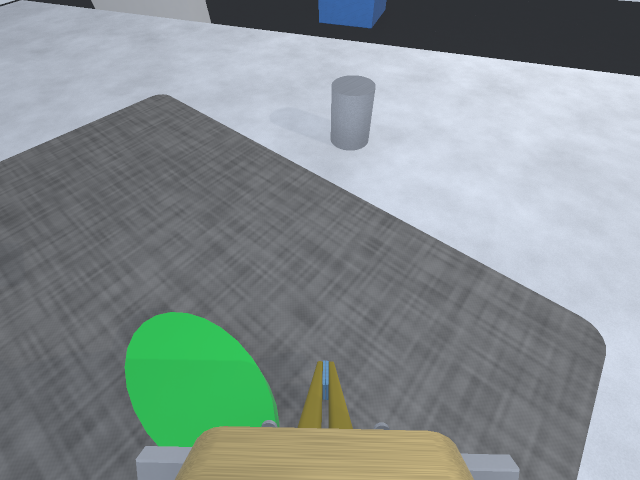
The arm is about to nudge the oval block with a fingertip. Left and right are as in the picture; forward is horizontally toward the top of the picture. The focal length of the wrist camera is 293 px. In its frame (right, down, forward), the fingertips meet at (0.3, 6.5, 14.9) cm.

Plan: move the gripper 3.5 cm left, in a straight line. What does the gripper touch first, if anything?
The oval block
